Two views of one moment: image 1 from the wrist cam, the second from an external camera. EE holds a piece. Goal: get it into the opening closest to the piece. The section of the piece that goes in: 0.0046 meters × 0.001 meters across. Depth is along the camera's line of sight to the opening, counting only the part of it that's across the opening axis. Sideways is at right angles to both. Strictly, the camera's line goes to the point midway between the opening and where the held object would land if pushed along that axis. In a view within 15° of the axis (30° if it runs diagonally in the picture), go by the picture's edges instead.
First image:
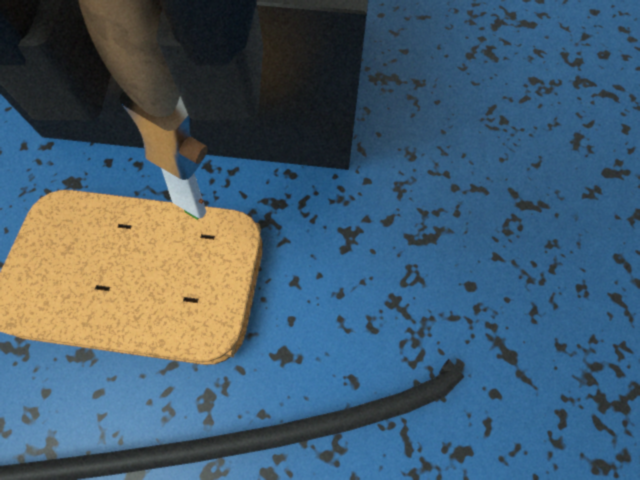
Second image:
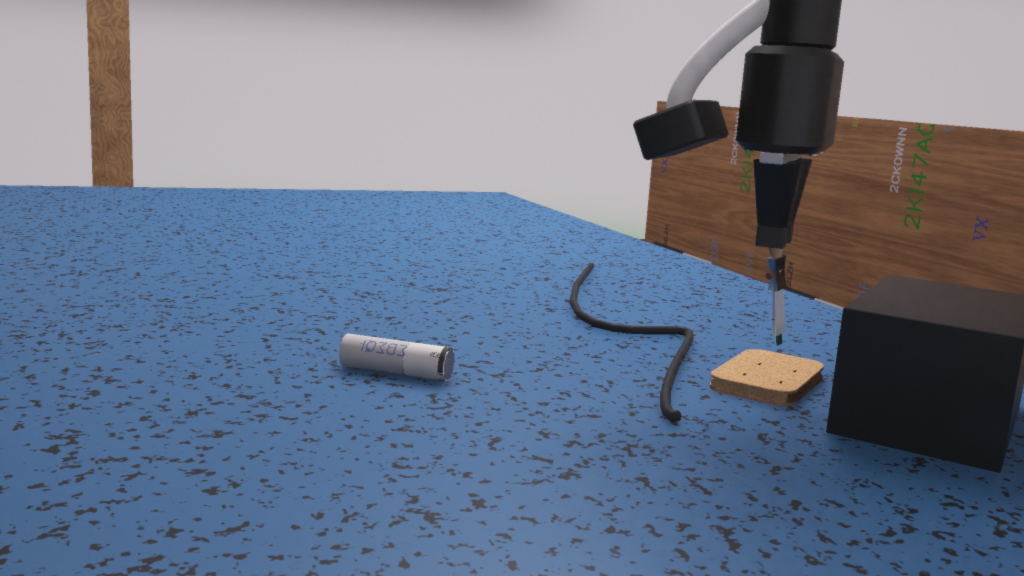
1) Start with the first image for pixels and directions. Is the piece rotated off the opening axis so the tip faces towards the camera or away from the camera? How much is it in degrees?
away, 11.1°
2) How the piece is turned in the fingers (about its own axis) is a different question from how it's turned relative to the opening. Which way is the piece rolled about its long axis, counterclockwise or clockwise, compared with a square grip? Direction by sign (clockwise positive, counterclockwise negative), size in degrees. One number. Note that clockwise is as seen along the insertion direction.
29.1
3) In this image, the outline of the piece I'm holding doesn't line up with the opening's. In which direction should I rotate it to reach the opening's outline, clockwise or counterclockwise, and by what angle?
Counterclockwise, 20.8°.
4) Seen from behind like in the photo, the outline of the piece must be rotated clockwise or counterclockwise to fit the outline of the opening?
counterclockwise
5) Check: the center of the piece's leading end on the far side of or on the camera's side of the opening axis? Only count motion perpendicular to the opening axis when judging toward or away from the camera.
camera's side
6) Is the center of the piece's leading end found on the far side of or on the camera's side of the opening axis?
camera's side
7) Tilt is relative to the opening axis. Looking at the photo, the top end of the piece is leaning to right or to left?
right
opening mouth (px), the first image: [207, 236]
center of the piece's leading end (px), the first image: [192, 215]
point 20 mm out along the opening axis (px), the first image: [192, 211]
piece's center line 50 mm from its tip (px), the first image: [163, 126]
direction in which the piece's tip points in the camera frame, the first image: [-0.17, 0.29, 0.94]
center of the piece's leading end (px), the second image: [779, 344]
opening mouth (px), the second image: [781, 382]
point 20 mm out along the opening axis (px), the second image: [784, 351]
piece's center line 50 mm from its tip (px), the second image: [777, 268]
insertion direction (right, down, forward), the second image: [-0.06, 0.97, 0.22]
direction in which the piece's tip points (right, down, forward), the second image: [0.12, 0.94, 0.32]
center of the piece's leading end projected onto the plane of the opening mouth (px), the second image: [774, 381]
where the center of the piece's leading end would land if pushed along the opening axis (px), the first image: [211, 246]
